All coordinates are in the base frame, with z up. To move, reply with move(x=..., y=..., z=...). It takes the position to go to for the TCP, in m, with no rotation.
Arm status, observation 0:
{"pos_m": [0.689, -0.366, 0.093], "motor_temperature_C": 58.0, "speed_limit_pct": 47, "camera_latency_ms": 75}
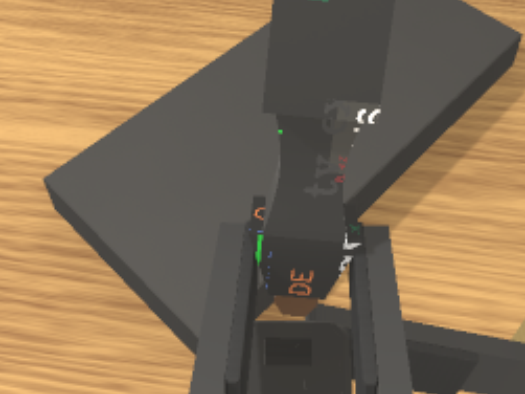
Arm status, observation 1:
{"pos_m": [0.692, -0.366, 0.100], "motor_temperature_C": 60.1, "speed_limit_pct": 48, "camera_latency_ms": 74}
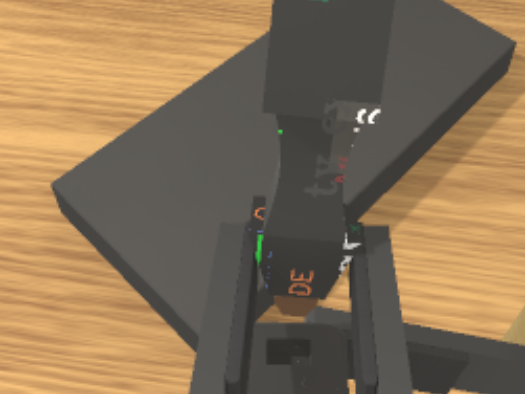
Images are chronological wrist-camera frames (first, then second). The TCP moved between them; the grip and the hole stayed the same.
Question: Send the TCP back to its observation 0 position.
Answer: move(x=0.689, y=-0.366, z=0.093)

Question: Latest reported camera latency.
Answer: 74 ms

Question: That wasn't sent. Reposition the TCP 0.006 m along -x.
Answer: move(x=0.686, y=-0.366, z=0.100)
